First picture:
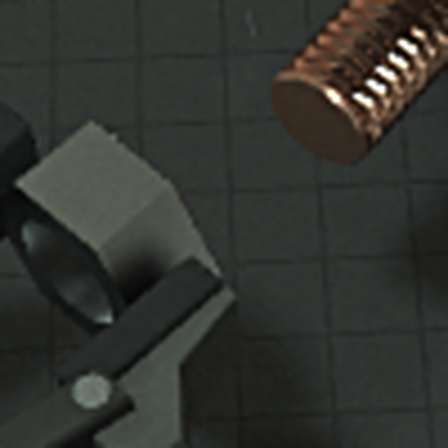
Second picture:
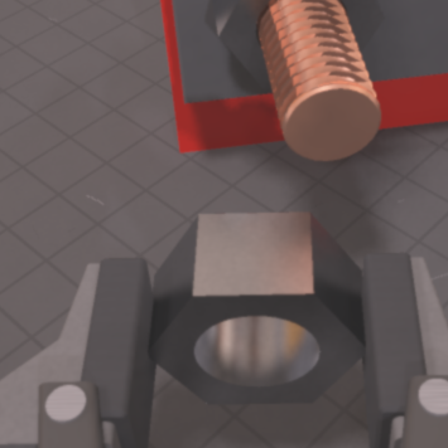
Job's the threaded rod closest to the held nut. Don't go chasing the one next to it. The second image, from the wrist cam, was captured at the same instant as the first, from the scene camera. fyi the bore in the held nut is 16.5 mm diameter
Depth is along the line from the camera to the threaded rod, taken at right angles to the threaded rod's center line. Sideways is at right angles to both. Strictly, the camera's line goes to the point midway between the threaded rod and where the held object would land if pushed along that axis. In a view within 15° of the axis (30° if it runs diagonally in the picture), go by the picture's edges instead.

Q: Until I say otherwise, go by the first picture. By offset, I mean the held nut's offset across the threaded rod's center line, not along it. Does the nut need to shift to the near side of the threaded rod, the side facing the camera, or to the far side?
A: near

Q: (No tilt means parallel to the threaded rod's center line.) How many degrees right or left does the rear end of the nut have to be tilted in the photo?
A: 6° right.

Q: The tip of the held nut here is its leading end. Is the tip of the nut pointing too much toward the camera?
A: Yes

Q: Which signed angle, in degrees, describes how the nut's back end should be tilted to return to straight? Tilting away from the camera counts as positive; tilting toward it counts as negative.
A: -6°

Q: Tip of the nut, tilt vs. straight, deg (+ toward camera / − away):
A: 6°

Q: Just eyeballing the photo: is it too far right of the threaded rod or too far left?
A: It's too far left.

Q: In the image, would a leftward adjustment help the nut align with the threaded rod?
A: No

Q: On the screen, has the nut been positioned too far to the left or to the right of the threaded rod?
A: It has been positioned too far to the left.
